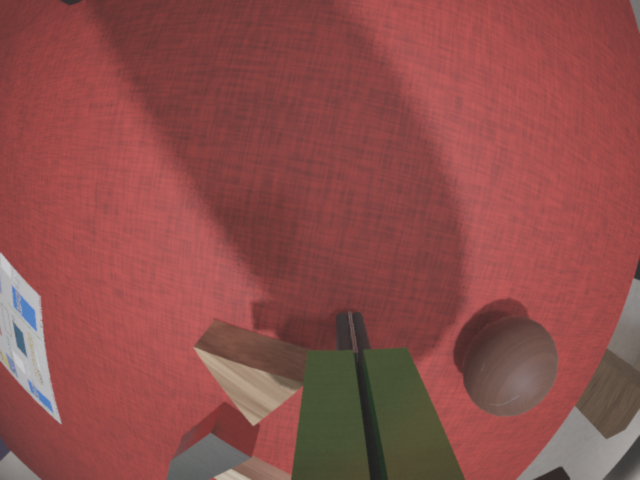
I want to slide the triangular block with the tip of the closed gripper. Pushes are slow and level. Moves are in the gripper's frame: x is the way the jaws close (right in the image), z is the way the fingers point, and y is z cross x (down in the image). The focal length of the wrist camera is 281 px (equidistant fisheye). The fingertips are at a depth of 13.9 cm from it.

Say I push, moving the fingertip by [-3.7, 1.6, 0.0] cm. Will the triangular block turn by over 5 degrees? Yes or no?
Yes

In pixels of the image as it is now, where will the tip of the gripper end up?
[280, 356]

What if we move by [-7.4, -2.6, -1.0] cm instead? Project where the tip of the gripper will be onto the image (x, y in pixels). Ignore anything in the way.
[198, 289]

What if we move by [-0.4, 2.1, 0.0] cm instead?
[341, 363]

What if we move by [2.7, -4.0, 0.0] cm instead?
[406, 255]

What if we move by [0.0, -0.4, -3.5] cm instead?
[354, 363]

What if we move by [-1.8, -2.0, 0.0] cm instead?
[312, 294]
